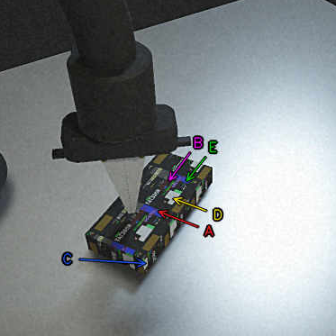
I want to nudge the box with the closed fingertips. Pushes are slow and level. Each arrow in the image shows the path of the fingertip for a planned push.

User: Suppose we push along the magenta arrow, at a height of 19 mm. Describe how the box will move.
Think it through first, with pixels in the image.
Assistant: The push goes from (189, 152) to (169, 180).
In the image, it goes mostly down.
The center of mass is at (153, 206).
The push's line passes through the center of mass.
Pushing down, through the center of mass, slides it with almost no turn.
Answer: It slides along with almost no turn.
